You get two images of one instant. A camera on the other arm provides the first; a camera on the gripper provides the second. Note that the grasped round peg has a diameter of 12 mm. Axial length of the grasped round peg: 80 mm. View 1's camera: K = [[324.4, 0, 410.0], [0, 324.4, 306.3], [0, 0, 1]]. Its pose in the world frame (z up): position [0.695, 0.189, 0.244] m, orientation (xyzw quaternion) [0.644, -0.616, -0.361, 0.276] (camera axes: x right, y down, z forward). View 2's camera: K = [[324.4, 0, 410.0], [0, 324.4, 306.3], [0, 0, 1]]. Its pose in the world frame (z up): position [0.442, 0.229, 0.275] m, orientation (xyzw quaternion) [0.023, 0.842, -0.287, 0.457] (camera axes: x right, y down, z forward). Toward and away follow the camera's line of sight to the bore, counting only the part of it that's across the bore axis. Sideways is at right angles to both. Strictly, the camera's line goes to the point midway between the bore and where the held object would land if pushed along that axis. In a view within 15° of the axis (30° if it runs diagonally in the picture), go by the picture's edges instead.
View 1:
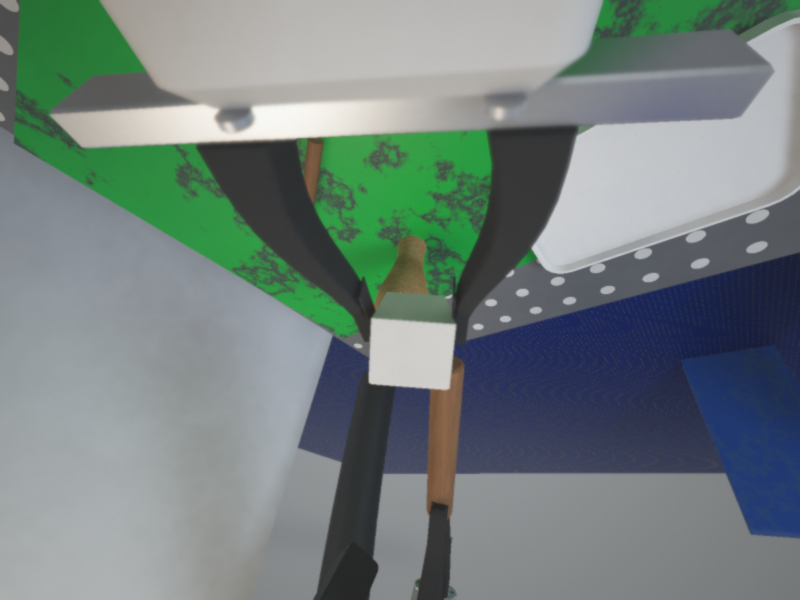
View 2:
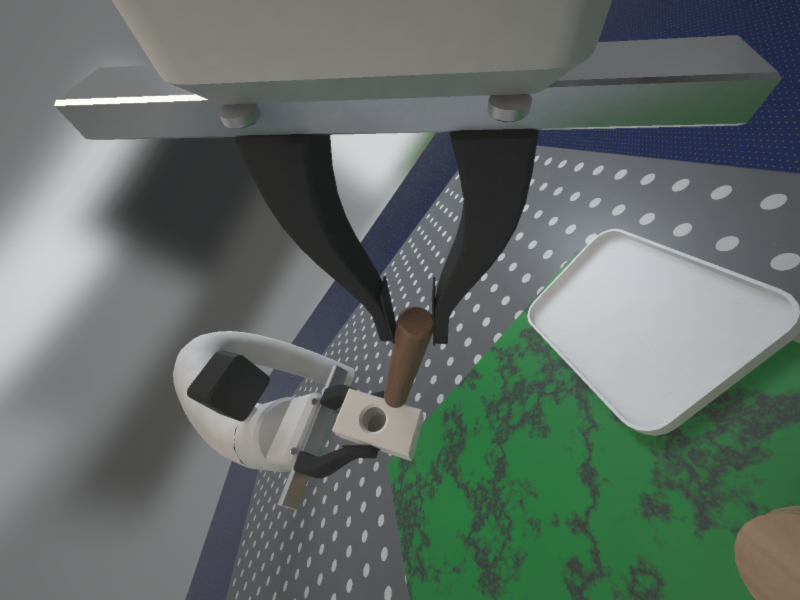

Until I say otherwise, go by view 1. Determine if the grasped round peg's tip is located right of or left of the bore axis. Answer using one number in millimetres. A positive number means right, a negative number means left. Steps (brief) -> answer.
Tip at [447, 362], bore at [411, 362]
Gap along the axis ≈ 1.9 mm
Pushed straight in, it lands at [448, 357]
Its miss has a component of 36.6 px right
Scale that way ≈ 2.86 px/mm
Offset = 36.6 / 2.86 = 12.8 mm
Answer: 12.8

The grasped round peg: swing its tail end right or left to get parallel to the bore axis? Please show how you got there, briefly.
Tip at [447, 362]
50 mm back along its center line: [442, 462]
If it were straight, that would be at [436, 479]
The difference has a component of 5.7 px right
At about 2.45 px/mm, that's 5.7 / 2.45 = 2.3 mm
Its tail end leans asin(2.3 / 50) = 3° that way, so its tip points left
Answer: left

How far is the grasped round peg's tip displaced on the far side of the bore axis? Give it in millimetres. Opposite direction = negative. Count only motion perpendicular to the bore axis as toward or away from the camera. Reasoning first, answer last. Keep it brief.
View 1: tip at [447, 362], bore at [411, 362]
View 2: tip at [395, 396], bore at [373, 418]
Let g be the gap along the axis, d the offset away from view 1's camera, and s the offset to the right in view 1
s ≈ 12.8 mm
In view 1 it looks -1.2 mm out along the axis: 0.92 g - 0.38 d + 0.02 s = -1.2
In view 2 it looks 1.7 mm out along the axis: 0.29 g - 0.76 d + 0.58 s = 1.7
Solving: g = 1.8 mm, d = 8.2 mm
Answer: 8.2

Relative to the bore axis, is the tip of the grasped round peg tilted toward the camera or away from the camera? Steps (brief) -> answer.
Tip at [447, 362]
50 mm back along its center line: [442, 462]
If it were straight, that would be at [436, 479]
The difference has a component of 16.3 px away from the camera
At about 1.72 px/mm, that's 16.3 / 1.72 = 9.5 mm
Its tail end leans asin(9.5 / 50) = 11° that way, so its tip points toward the camera
Answer: toward

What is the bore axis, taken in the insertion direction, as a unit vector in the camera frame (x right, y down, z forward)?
[0.07, -0.97, -0.22]

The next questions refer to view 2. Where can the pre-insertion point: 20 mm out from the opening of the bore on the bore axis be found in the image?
[366, 408]

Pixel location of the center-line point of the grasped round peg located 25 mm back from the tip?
[400, 380]

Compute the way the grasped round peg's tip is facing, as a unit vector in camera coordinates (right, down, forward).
[-0.12, 0.53, 0.84]

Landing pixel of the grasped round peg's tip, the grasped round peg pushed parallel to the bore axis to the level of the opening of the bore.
[395, 397]

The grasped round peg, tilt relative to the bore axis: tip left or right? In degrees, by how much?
10° left

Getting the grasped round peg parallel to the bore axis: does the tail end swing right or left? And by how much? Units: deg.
10° left
